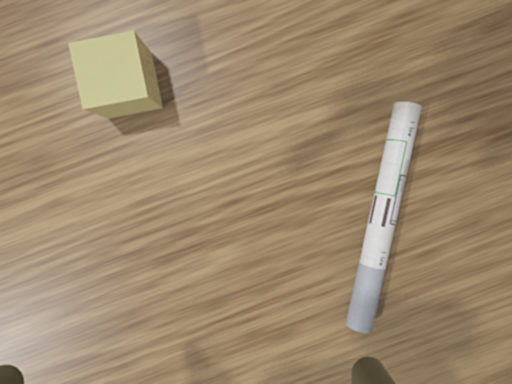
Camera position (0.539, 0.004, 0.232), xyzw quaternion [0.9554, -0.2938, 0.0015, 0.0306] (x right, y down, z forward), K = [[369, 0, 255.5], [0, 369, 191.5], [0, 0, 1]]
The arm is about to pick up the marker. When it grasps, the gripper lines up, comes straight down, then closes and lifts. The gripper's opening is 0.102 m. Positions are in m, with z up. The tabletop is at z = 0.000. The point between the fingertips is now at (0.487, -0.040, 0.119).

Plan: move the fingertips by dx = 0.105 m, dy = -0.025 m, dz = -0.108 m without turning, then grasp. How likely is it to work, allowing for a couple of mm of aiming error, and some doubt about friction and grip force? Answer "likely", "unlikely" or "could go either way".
could go either way

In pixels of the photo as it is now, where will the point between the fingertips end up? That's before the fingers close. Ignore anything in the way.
(383, 216)

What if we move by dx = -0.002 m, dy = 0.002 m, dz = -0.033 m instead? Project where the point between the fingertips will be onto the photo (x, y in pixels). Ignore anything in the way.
(195, 331)

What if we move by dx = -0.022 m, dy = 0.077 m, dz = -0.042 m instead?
(58, 205)

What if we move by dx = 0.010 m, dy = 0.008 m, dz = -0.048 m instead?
(215, 290)

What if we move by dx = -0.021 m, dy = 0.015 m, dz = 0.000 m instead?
(108, 376)
